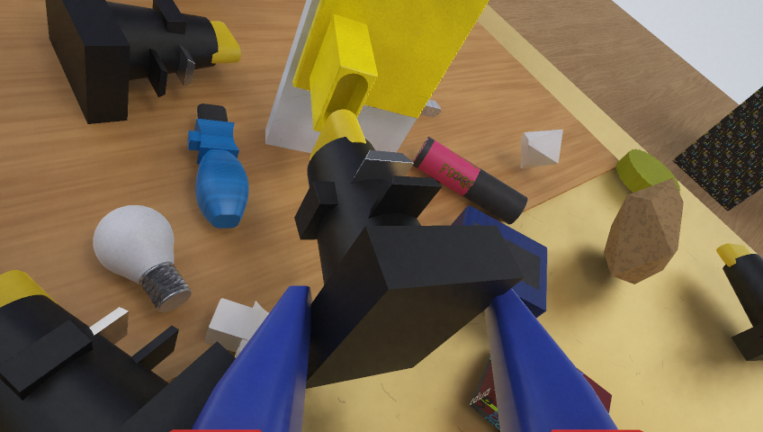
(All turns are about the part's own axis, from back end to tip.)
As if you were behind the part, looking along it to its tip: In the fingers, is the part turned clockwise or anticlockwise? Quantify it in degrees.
27° clockwise
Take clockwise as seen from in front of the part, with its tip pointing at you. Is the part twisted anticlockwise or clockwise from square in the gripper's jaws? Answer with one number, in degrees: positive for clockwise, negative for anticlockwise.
-27
